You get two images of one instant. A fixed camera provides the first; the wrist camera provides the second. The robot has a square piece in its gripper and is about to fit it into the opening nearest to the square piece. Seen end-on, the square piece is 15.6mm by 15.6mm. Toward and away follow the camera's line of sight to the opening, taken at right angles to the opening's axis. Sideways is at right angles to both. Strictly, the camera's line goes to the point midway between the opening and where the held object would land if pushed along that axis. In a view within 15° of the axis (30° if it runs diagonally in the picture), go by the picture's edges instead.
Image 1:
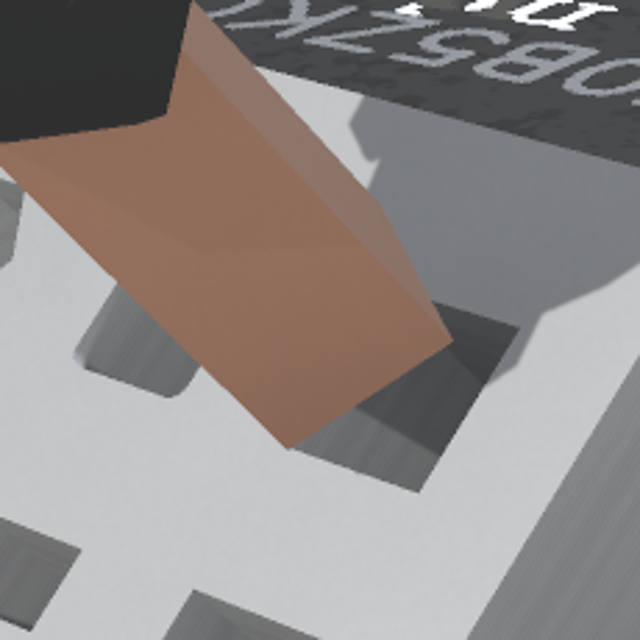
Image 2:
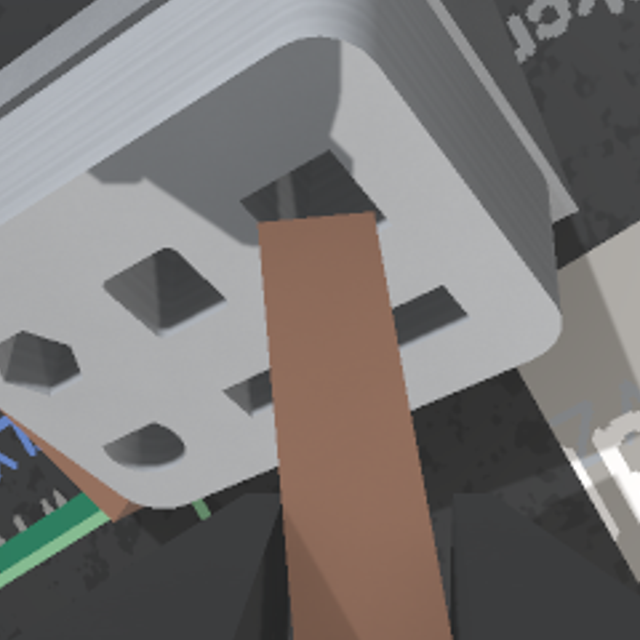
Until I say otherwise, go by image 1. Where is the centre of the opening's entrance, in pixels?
(400, 387)
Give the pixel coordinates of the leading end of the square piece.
(334, 326)
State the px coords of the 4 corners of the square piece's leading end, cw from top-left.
(219, 312), (380, 205), (453, 341), (287, 450)
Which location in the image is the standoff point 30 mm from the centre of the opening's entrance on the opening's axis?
(193, 185)
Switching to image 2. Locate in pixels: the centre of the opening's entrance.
(316, 213)
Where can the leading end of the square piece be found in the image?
(318, 263)
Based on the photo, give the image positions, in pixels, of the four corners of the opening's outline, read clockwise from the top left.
(238, 201), (329, 149), (392, 225), (304, 270)
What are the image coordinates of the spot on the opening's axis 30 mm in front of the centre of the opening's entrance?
(306, 370)
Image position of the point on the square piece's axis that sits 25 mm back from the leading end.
(335, 392)
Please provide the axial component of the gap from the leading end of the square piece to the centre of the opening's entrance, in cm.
1.03
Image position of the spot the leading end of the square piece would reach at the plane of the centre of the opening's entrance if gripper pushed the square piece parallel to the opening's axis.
(321, 213)
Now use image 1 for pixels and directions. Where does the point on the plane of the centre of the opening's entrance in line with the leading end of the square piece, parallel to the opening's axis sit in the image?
(403, 393)
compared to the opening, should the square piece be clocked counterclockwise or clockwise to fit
counterclockwise
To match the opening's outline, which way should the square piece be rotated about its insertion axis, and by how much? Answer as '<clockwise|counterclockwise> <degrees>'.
counterclockwise 33
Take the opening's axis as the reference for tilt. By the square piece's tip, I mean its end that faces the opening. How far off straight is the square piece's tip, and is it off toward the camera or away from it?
8°, away from the camera
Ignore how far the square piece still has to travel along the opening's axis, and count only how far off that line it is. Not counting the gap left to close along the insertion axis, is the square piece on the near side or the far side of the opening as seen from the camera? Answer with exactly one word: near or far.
near
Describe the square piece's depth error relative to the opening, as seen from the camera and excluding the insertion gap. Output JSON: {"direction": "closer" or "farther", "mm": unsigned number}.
{"direction": "closer", "mm": 0.7}
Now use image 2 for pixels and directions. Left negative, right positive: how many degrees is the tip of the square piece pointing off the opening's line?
-7°
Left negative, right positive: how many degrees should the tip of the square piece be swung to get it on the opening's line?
7°
